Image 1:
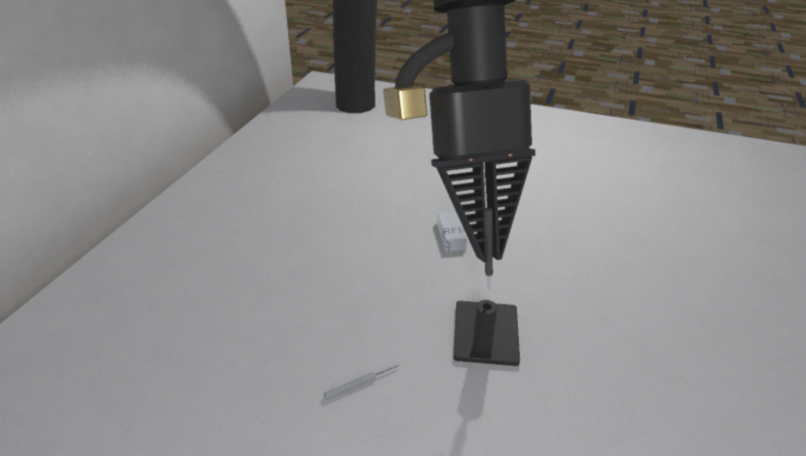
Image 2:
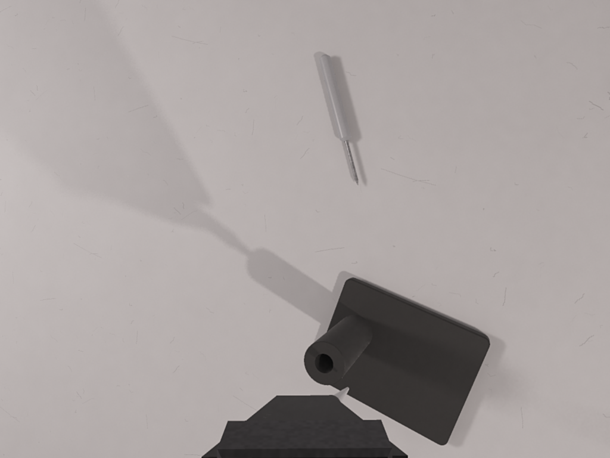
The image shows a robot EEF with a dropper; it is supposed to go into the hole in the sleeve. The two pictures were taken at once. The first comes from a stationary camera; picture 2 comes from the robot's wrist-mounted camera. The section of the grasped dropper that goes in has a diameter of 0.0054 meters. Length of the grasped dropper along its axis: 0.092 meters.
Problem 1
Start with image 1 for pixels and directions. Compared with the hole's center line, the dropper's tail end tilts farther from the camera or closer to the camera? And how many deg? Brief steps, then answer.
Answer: If it were straight, the dropper would be seen about 49° from end-on
It's seen about 47° from end-on
Its tail end leans 49 - 47 = 2° closer to the camera, so its tip points farther from the camera
So: Closer, 2 degrees
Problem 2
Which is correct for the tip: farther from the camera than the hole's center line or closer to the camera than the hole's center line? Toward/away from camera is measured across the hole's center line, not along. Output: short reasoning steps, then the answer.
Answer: Image 1: tip at (489, 290), hole at (487, 306)
Image 2: tip at (347, 388), hole at (324, 363)
Let g be the gap along the axis, d the offset away from image 1's camera, and s the offset to the right in image 1
s ≈ 0.3 mm
In image 1 it looks 14.5 mm out along the axis: 0.74 g + 0.68 d = 14.5
In image 2 it looks 13.5 mm across the axis (right is positive): 0.96 d + 0.3 s = 13.5
Solving: g = 6.8 mm, d = 14.0 mm
So: Farther
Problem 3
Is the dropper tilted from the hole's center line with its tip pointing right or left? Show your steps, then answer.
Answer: Tip at (489, 290)
50 mm back along its center line: (488, 248)
If it were straight, that would be at (494, 247)
The difference has a component of 5.7 px left
At about 1.17 px/mm, that's 5.7 / 1.17 = 4.9 mm
Its tail end leans asin(4.9 / 50) = 6° that way, so its tip points right
So: Right
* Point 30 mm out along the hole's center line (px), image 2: (296, 390)
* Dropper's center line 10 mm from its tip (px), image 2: (340, 395)
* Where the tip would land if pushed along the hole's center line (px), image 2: (352, 382)
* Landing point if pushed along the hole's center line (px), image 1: (488, 296)
